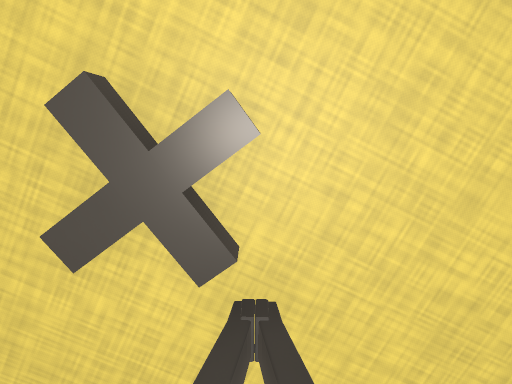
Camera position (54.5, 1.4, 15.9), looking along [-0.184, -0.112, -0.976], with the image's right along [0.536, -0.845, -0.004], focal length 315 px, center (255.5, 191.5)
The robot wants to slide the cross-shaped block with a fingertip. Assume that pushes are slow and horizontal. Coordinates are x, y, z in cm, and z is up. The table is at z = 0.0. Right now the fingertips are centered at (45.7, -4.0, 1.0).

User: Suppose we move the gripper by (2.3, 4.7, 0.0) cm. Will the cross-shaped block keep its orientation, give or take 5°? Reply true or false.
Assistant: true

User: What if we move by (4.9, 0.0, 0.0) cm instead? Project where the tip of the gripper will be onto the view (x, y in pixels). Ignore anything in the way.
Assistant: (306, 247)

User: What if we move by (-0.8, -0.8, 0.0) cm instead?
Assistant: (259, 337)

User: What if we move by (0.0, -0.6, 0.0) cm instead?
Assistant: (264, 325)

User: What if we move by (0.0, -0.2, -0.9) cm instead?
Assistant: (257, 311)
